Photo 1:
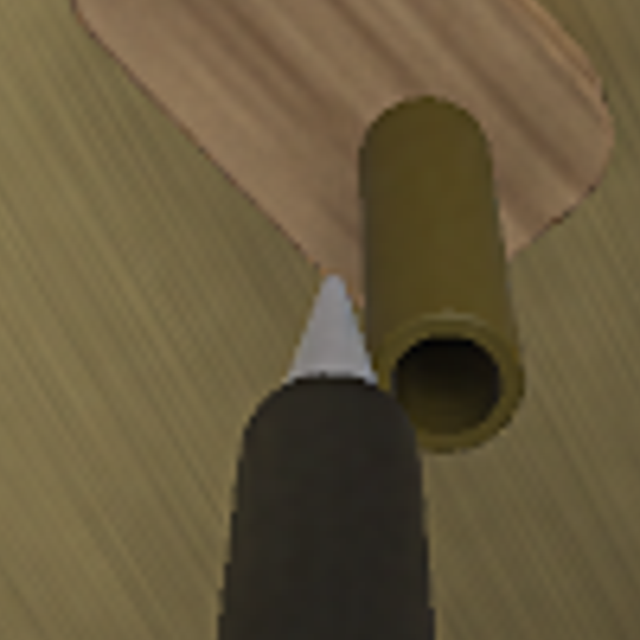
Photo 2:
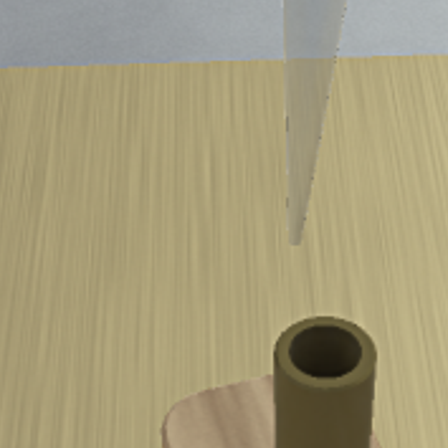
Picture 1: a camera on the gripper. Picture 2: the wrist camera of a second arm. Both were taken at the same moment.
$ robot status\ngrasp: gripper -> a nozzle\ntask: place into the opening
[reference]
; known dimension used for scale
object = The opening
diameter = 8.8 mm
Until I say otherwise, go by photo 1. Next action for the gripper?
Tilt the nozzle's back end 10.1 degrees away from the camera, pivoting on its leading end. Shift the nozzle 8.2 mm right and 11.5 mm away from the camera. Then slide it straight in.
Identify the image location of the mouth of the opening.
(445, 385)
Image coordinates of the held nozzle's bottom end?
(332, 286)
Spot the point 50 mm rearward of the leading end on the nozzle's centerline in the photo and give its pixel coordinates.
(328, 522)
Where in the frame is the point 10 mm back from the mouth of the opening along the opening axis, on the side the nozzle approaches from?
(451, 447)
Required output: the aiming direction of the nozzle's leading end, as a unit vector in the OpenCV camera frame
[0.00, -0.18, 0.98]
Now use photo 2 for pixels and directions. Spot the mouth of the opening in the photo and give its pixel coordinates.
(325, 351)
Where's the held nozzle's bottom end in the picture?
(294, 242)
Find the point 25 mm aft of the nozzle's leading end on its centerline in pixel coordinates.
(309, 62)
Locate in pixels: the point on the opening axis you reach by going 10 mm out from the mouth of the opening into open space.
(327, 293)
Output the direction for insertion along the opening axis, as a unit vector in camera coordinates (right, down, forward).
[0.02, 0.72, 0.69]
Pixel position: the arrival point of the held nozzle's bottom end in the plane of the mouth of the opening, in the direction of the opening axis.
(294, 271)
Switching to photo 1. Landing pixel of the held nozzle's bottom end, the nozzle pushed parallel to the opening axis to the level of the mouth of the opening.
(332, 257)
